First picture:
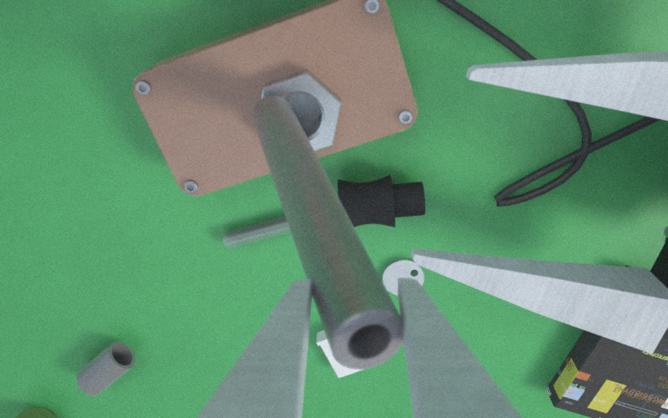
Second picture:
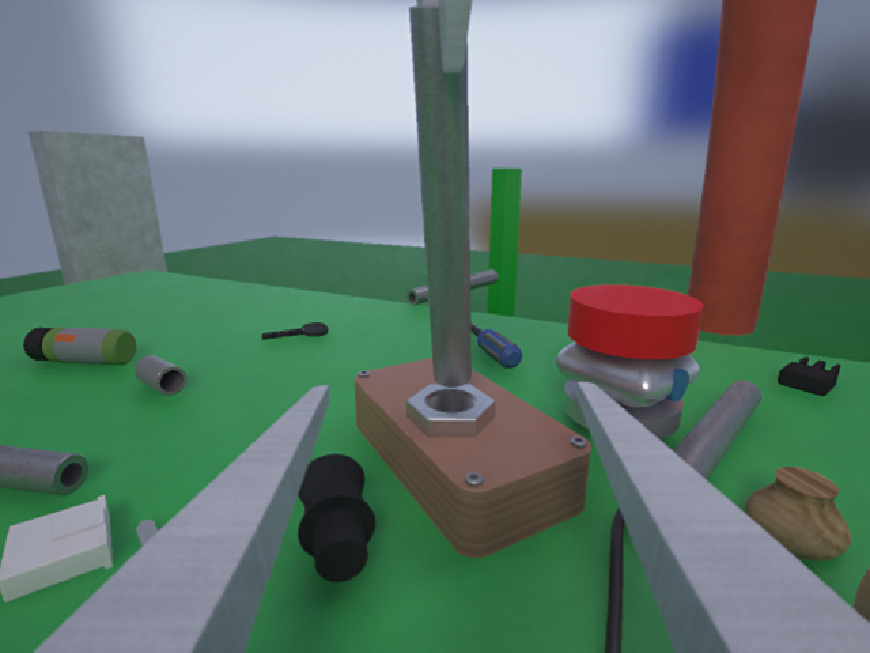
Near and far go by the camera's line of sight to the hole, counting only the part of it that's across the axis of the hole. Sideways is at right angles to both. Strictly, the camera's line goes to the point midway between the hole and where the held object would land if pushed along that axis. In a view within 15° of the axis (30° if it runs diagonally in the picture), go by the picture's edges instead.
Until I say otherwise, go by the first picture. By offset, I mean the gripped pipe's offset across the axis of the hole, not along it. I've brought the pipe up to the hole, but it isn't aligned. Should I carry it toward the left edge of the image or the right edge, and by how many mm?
The right edge, 9.5 mm
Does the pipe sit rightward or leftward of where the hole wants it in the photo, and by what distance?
Leftward, 9.5 mm
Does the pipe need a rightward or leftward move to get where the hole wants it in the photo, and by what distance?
Rightward, 9.5 mm
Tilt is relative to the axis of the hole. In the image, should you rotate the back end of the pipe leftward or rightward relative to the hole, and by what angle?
Leftward, 16.3°
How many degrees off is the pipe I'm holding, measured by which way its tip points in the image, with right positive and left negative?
-16.3°
